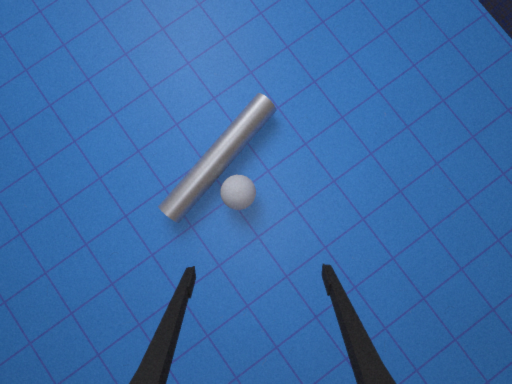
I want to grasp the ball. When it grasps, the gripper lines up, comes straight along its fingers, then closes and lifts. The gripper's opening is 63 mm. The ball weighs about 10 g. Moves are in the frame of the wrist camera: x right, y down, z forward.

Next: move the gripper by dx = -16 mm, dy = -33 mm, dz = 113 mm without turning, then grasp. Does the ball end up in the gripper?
No.

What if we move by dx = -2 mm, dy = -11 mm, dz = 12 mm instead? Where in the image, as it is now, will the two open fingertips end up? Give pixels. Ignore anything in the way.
[197, 245] and [314, 243]

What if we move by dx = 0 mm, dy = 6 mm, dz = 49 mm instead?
[210, 262] and [305, 260]

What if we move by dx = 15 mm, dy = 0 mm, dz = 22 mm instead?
[230, 261] and [340, 259]

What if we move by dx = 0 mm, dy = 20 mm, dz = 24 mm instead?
[203, 296] and [312, 294]
